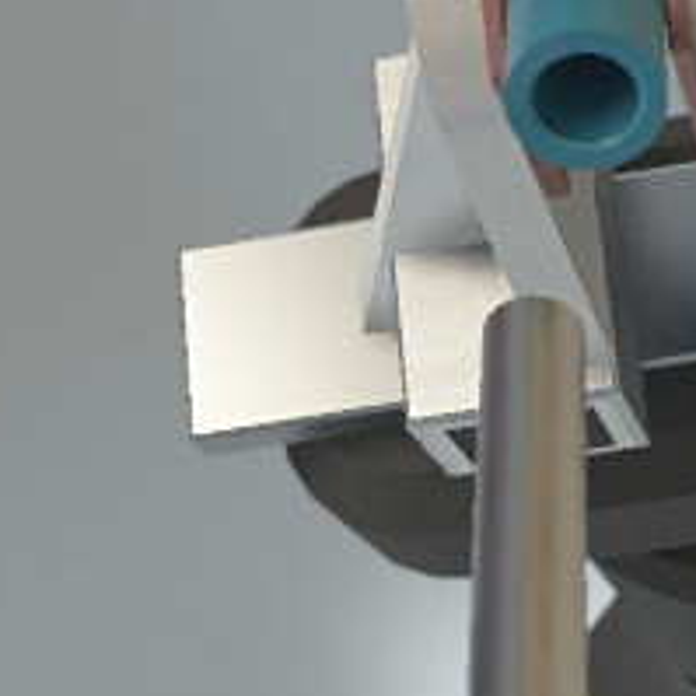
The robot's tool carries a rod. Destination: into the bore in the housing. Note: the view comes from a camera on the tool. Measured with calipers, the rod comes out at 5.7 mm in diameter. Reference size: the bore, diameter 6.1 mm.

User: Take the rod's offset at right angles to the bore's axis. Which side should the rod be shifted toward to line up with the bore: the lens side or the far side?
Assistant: the lens side

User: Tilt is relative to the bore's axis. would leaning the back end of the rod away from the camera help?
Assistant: no

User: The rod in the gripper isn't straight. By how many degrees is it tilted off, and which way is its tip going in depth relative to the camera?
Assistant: 3°, tip toward the camera

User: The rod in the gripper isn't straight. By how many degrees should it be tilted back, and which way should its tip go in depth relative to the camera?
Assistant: 3°, tip away from the camera

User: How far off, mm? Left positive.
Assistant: 2.8 mm
